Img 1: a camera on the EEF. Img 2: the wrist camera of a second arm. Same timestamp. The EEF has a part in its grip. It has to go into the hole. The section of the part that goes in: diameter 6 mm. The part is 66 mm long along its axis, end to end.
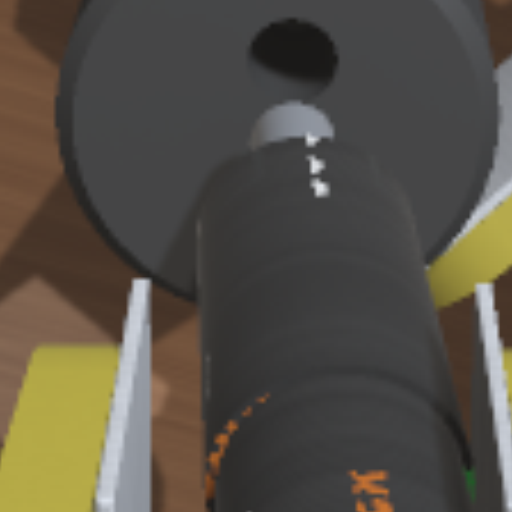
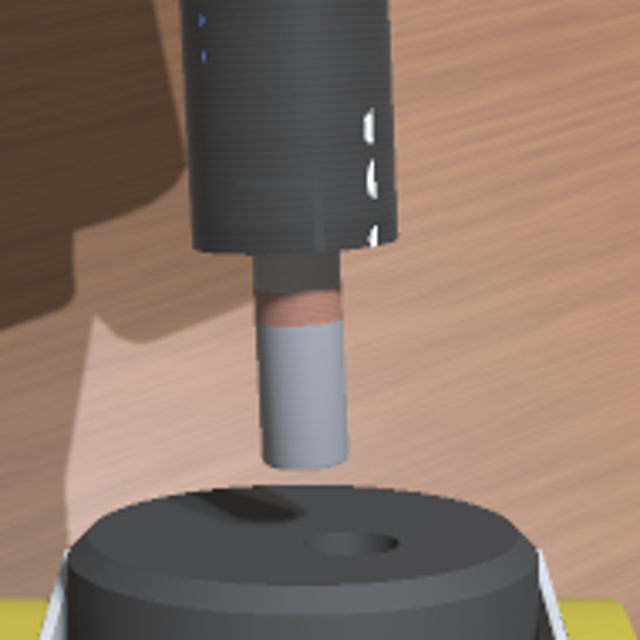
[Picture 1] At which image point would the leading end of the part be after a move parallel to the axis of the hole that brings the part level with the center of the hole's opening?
[293, 112]
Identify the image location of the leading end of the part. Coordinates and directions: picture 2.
[305, 460]
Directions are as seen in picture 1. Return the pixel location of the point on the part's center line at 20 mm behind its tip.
[310, 271]
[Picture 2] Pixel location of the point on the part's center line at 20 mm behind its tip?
[291, 171]
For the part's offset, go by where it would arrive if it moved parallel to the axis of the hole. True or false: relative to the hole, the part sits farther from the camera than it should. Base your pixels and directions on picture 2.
True
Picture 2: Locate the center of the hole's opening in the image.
[351, 543]
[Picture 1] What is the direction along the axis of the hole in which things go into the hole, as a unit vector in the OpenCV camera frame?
[0.01, -0.27, 0.96]
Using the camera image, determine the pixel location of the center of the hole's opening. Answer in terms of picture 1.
[292, 61]
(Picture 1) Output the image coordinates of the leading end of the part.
[292, 141]
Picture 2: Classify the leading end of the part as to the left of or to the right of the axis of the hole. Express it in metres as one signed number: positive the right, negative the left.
-0.0031
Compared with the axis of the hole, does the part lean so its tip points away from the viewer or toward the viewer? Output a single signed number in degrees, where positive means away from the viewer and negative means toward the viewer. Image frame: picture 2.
3
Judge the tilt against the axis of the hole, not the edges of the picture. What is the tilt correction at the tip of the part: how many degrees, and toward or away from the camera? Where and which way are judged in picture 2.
3° toward the camera
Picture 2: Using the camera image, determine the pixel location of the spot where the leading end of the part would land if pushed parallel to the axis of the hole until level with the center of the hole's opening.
[305, 534]
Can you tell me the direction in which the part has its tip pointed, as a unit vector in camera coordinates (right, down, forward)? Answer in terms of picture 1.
[-0.06, -0.28, 0.96]
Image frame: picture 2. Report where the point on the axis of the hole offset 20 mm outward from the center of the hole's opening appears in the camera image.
[351, 248]
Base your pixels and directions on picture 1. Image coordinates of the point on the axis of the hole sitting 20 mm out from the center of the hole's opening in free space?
[288, 177]
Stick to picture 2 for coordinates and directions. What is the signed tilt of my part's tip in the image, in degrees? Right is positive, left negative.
3°
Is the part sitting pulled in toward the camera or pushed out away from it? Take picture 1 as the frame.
Pushed out away from the camera, 4.0 mm.
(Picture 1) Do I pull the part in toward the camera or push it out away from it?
Pull it in toward the camera, 4.0 mm.
